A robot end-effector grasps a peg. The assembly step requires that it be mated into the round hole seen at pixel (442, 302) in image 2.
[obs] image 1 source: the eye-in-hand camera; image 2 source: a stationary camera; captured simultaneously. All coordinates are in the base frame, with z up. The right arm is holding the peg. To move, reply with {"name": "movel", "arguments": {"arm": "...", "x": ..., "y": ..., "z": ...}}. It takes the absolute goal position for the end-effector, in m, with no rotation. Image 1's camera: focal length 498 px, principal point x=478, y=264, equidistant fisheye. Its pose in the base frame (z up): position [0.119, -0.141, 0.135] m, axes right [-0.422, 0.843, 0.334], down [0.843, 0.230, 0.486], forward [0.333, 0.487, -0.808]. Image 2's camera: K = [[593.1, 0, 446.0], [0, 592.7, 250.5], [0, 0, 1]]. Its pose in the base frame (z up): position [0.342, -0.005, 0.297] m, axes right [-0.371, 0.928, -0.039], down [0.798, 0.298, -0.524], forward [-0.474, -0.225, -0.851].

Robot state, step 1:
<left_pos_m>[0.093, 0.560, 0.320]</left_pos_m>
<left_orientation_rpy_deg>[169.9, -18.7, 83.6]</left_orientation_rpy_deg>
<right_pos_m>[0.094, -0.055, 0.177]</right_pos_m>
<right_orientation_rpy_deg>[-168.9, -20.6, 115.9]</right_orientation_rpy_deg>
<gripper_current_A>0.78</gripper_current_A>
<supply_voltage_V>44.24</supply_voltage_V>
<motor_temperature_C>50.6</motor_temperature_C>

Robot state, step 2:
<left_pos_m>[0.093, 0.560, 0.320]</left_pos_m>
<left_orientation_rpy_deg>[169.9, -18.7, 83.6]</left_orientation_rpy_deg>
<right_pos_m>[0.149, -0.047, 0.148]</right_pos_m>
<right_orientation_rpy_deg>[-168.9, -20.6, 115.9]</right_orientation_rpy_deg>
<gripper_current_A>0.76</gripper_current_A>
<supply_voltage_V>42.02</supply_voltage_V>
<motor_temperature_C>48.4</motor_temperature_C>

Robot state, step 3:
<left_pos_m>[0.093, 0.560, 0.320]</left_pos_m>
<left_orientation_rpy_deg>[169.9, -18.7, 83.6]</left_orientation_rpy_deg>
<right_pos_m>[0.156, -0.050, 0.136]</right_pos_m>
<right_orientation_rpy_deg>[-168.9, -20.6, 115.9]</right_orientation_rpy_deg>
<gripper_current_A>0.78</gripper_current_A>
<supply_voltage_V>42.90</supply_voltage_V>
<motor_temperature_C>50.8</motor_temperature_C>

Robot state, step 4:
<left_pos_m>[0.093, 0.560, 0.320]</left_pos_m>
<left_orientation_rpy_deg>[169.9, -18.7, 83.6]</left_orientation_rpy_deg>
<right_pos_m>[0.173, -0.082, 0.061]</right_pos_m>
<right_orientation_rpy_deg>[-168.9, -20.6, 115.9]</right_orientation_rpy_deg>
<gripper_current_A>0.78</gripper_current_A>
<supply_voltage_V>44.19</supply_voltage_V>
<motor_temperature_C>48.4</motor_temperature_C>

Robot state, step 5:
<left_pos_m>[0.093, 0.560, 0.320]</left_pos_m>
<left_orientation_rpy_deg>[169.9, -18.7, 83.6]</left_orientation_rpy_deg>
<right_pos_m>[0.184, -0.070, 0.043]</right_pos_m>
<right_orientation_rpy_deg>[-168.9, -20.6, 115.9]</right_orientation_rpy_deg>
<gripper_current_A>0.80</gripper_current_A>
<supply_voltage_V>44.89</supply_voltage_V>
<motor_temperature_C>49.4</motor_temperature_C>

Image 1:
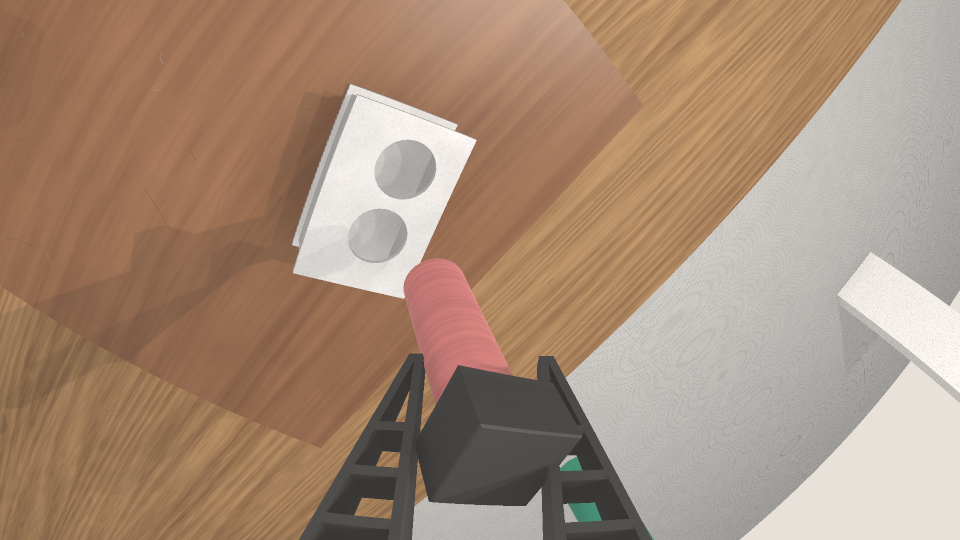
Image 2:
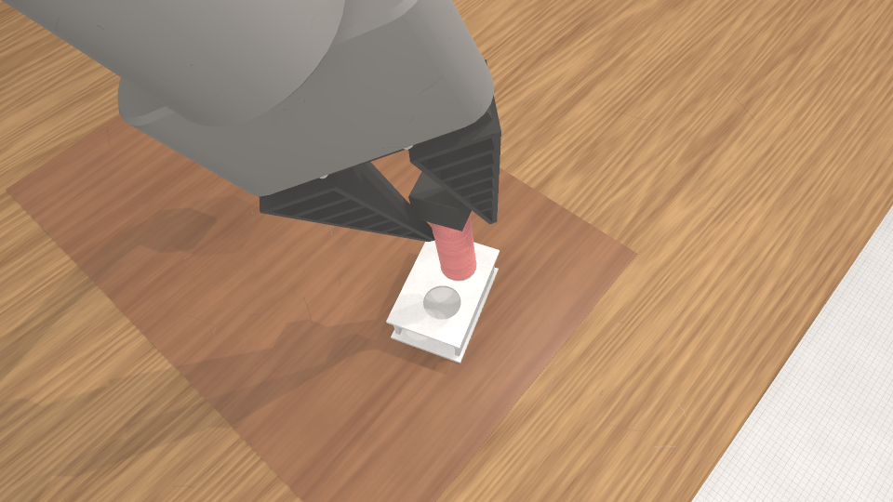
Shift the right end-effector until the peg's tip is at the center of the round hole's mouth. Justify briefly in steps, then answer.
Now at [0.184, -0.070, 0.043]
Move by [0.006, -0.010, -0.043]
x: 0.184 + 0.006 = 0.190
y: -0.070 - 0.010 = -0.080
z: 0.043 - 0.043 = 0.000
=> {"name": "movel", "arguments": {"arm": "right", "x": 0.190, "y": -0.080, "z": 0.000}}
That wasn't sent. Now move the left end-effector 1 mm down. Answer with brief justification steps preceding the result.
Now at [0.093, 0.560, 0.320]
Move by [0.000, 0.000, -0.001]
x: 0.093 + 0.000 = 0.093
y: 0.560 + 0.000 = 0.560
z: 0.320 - 0.001 = 0.319
=> {"name": "movel", "arguments": {"arm": "left", "x": 0.093, "y": 0.560, "z": 0.319}}
